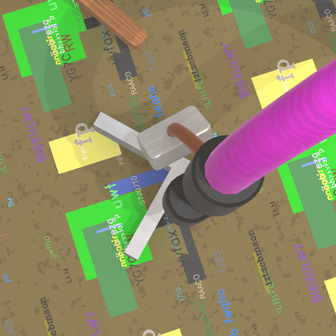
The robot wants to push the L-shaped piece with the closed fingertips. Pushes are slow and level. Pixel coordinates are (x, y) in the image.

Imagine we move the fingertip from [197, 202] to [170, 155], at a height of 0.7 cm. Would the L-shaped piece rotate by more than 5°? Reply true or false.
true
